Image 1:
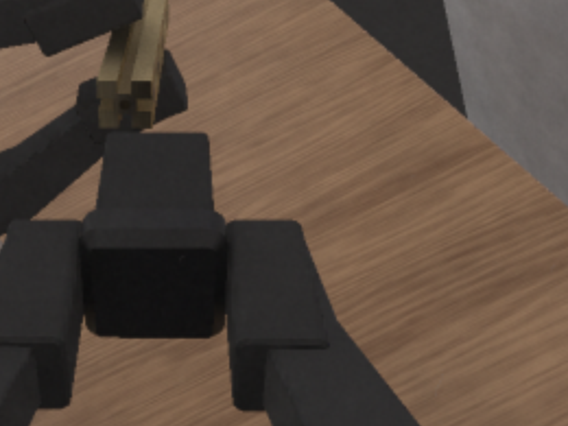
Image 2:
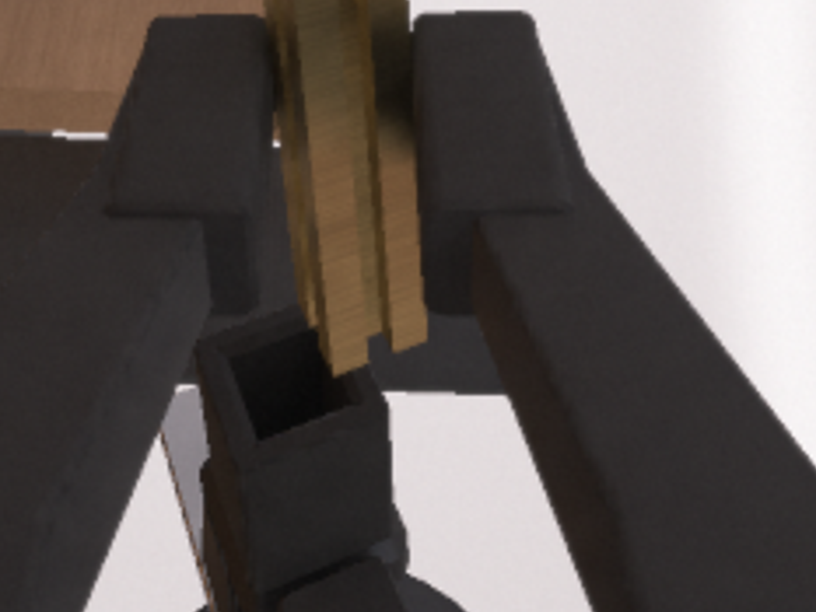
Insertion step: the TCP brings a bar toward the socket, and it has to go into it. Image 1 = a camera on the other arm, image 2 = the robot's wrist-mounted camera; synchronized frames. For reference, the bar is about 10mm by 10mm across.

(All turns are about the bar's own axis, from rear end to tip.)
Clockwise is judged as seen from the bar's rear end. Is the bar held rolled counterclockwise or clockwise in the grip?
counterclockwise

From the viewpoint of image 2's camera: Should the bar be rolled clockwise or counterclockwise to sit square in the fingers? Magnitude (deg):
clockwise, 23 degrees

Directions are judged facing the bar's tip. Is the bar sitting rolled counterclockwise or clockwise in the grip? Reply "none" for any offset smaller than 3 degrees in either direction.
clockwise

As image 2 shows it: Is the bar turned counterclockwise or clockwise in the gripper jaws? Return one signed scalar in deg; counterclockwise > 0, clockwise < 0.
+23
